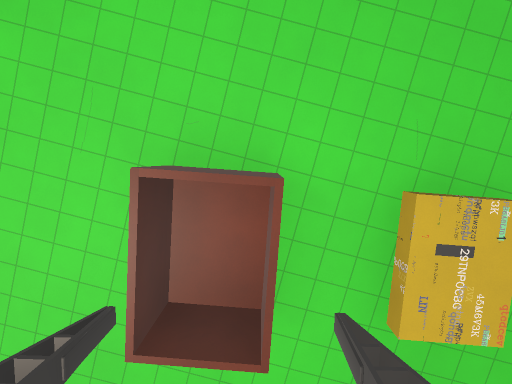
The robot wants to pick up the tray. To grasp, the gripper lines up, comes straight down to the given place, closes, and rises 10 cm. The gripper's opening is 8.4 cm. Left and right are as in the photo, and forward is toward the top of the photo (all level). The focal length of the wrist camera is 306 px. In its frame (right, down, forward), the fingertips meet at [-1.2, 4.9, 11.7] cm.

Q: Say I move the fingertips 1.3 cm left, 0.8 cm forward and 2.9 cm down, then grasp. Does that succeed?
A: Yes.

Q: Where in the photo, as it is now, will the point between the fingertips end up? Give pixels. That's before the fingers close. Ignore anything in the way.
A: [203, 271]

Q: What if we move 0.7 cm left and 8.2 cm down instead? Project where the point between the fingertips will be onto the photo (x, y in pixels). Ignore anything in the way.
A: [228, 253]

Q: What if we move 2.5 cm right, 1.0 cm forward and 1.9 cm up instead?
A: [296, 318]
